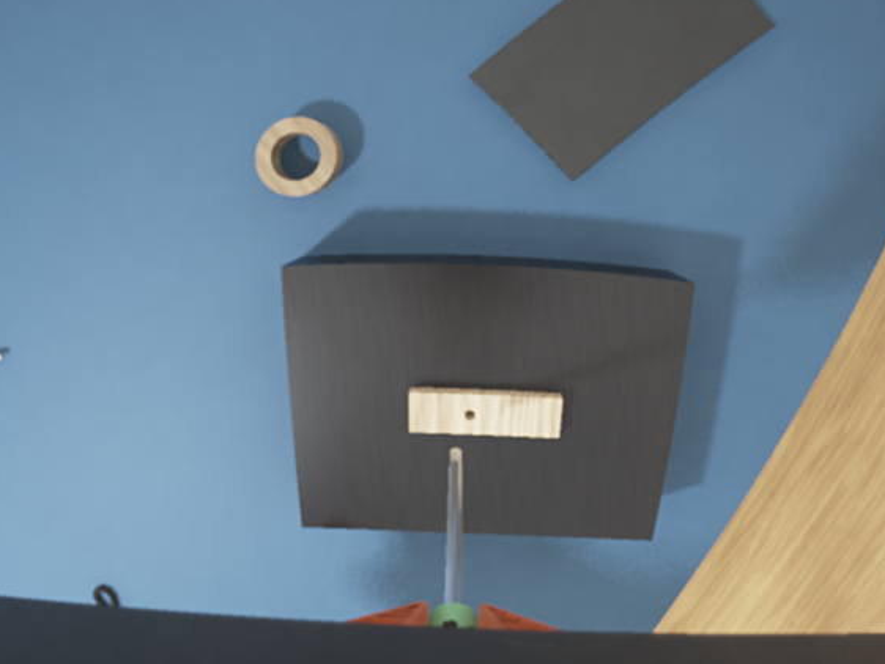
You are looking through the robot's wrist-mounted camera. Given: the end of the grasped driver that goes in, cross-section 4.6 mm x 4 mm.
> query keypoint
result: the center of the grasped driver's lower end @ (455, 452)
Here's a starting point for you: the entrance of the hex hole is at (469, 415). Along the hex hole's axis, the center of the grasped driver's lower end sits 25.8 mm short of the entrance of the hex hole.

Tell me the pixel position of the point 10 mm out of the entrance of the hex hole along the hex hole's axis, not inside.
(470, 423)

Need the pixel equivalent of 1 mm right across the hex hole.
2.5

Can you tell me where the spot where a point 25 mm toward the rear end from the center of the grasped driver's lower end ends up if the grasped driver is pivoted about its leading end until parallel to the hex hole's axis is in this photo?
(454, 481)

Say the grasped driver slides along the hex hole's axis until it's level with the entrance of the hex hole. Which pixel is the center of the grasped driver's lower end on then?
(456, 427)

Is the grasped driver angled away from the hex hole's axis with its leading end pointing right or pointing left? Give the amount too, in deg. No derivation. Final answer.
1° left

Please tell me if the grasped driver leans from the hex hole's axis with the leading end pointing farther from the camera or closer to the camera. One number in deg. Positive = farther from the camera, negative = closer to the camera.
-7

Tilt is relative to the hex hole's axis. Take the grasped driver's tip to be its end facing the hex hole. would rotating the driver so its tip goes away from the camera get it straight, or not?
yes

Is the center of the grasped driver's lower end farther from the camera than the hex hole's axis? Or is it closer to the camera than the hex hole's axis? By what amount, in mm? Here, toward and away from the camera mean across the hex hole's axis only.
6 mm farther

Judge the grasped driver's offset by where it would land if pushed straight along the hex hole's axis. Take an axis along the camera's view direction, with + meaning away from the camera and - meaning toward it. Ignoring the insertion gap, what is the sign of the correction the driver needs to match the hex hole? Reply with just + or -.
-

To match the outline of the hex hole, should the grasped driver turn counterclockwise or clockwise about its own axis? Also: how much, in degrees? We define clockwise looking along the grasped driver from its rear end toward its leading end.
Unclear from this view: somewhere between 6° clockwise and 29° counterclockwise. I'd look again from closer, or from another side.
